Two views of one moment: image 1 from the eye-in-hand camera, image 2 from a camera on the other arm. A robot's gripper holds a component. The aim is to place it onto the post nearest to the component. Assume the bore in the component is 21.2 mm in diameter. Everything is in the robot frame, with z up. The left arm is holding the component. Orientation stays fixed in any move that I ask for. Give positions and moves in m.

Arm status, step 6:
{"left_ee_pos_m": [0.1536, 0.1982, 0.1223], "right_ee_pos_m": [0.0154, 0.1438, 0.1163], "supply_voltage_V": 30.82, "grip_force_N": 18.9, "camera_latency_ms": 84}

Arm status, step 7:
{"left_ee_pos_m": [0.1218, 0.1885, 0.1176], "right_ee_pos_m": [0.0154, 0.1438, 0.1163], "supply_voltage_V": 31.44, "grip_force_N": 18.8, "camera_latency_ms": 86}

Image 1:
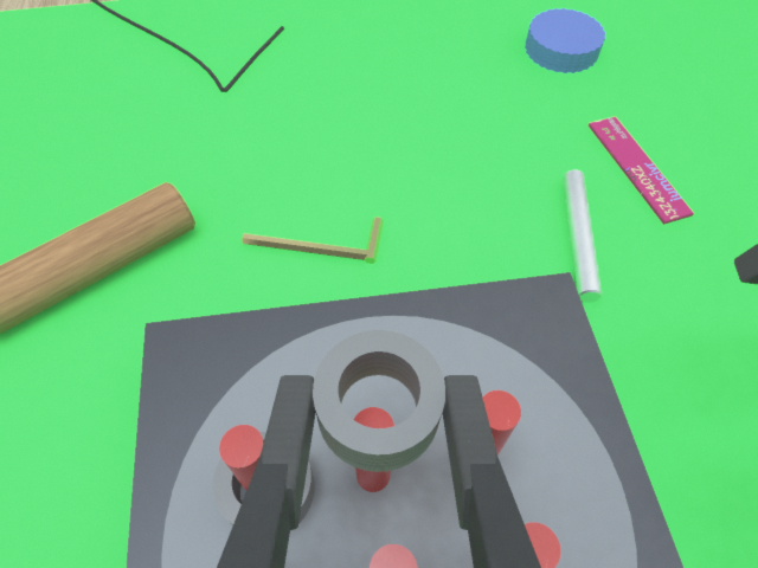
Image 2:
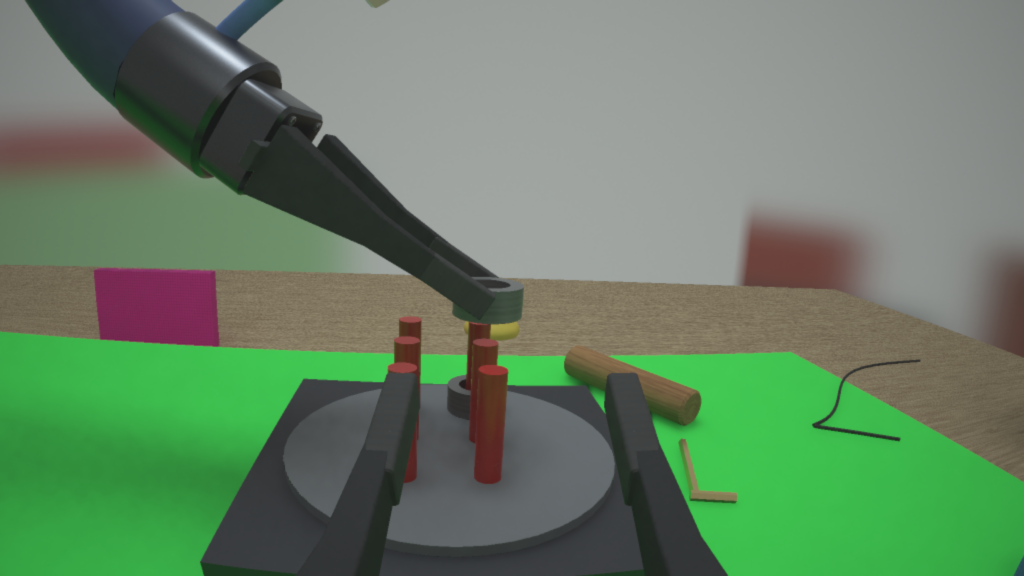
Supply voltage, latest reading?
31.44 V
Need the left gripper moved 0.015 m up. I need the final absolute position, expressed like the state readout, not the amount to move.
[0.1218, 0.1885, 0.1326]
